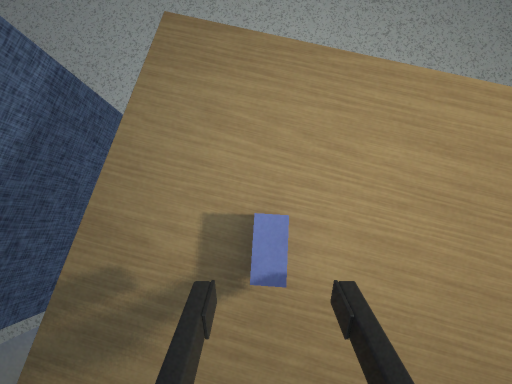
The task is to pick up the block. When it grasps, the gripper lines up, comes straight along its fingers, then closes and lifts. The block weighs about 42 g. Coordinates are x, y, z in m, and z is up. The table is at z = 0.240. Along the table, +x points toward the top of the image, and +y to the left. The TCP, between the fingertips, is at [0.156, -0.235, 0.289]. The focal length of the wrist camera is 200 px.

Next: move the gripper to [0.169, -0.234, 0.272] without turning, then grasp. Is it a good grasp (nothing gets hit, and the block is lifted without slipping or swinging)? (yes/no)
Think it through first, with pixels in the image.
Open fingertips: [220, 266] and [321, 265]
Their height above the table: 0.032 m
Way in: clear.
The fingers overlap it by 0.005 m from their tips.
Width at the pads: 0.027 m
Once gripped, the pads press on it head-on.
Weight: about 42 g
Center of mass: [268, 247]
The pads can hold that.
Answer: yes

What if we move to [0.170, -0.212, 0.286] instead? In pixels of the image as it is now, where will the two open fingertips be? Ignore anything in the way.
[184, 268] and [296, 268]

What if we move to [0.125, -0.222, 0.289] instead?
[194, 342] and [313, 342]

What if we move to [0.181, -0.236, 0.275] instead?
[221, 251] and [324, 250]

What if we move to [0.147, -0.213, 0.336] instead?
[143, 349] and [321, 350]

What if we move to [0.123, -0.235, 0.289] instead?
[214, 346] and [334, 346]

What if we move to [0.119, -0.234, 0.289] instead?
[212, 353] and [334, 354]

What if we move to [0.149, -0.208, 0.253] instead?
[192, 285] and [284, 285]
